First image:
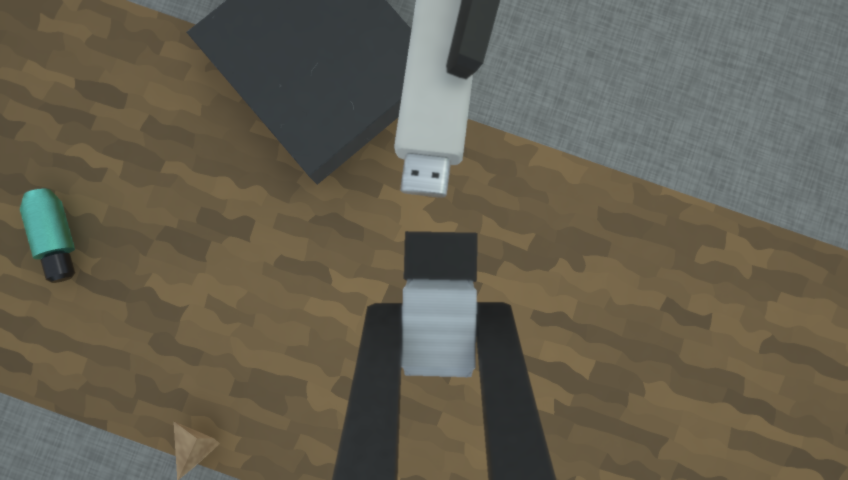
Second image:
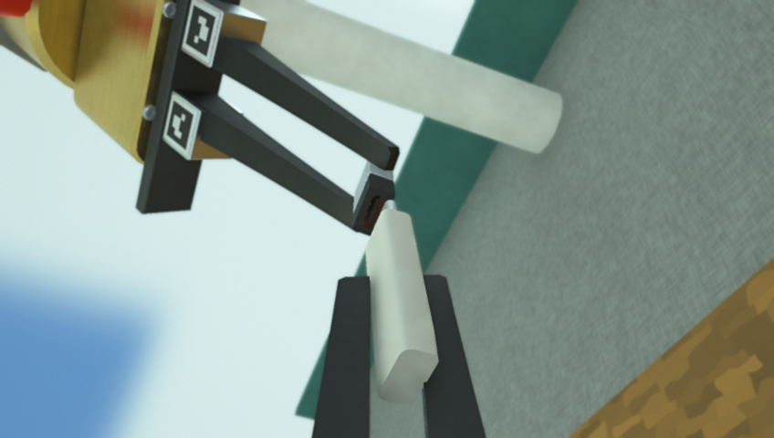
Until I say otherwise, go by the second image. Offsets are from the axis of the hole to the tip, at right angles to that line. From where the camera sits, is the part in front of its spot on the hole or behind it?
in front
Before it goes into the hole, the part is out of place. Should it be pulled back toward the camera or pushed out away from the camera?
Pushed out
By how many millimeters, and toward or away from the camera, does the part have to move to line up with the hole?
2.7 mm away from the camera.
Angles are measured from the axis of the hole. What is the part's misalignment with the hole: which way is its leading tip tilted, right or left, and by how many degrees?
Left, 3 degrees
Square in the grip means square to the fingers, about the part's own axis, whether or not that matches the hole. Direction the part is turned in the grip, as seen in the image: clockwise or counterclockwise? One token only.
clockwise
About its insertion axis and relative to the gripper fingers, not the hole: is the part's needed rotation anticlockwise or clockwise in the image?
anticlockwise
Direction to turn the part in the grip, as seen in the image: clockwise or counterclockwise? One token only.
counterclockwise
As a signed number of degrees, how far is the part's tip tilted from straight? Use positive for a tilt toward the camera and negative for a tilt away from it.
+7°
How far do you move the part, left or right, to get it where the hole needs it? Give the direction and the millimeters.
2.6 mm left
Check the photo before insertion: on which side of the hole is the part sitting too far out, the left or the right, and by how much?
The right, 2.6 mm
